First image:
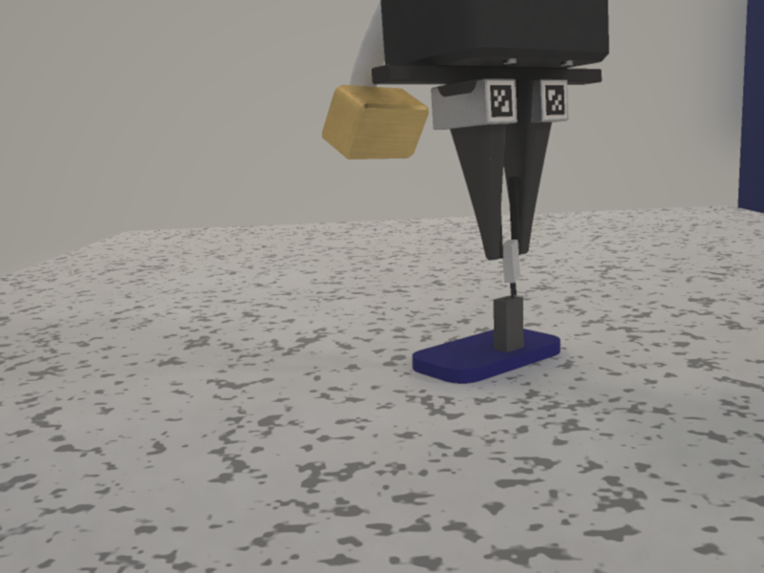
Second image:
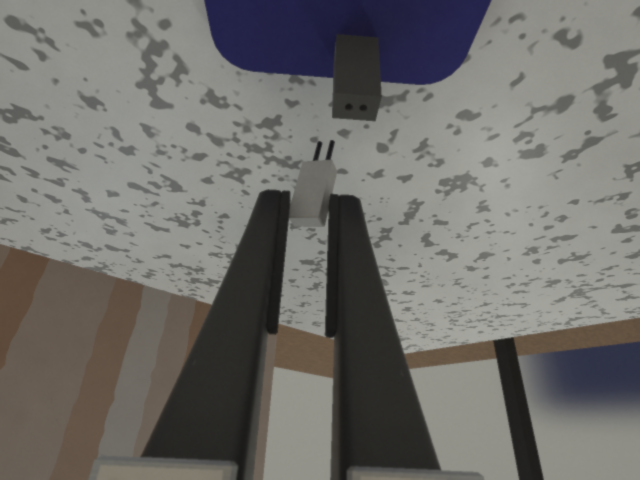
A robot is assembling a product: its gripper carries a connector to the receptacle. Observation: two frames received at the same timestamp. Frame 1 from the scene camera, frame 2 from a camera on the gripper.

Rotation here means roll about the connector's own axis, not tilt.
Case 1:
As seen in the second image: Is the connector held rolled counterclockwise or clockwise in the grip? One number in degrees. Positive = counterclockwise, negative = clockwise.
+23

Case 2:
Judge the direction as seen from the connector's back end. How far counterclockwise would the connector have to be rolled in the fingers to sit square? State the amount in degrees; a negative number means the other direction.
-23

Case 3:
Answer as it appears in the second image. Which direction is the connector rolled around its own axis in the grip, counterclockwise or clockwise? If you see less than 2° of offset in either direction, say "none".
Counterclockwise

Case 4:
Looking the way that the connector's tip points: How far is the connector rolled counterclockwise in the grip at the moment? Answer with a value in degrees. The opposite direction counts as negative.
+23
